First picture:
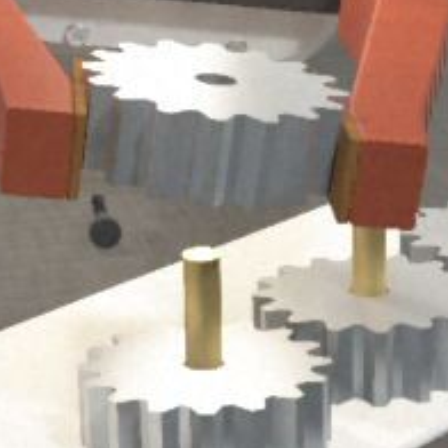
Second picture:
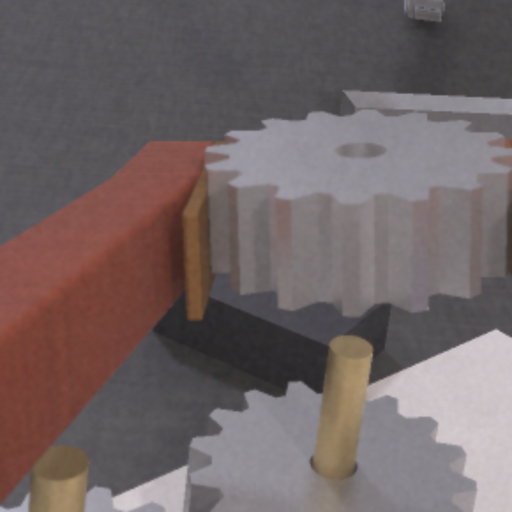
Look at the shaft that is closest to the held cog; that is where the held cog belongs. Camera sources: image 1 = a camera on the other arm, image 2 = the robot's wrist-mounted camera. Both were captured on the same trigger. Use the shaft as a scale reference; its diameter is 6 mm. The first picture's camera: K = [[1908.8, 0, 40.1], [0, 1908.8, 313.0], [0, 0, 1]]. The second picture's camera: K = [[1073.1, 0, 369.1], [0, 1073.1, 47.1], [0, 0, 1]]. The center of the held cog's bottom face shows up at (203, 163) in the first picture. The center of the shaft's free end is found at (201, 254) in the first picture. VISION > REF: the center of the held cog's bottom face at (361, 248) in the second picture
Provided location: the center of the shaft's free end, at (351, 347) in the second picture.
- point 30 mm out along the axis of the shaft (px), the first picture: (197, 68)
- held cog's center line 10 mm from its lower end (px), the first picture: (212, 102)
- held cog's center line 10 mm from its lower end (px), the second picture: (361, 176)
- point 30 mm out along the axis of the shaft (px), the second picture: (381, 143)
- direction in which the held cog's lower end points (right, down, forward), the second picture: [0.01, 0.98, 0.20]
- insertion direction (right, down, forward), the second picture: [-0.14, 0.96, 0.25]
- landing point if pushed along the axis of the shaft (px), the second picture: (346, 346)
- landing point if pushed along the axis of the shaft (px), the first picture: (205, 253)

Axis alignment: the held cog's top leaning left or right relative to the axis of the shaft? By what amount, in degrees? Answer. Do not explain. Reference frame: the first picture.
right, 8°

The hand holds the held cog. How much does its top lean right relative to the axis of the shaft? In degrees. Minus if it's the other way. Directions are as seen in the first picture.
8

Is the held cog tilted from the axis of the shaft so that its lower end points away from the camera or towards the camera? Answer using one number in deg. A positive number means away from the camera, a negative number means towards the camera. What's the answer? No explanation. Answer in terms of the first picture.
3
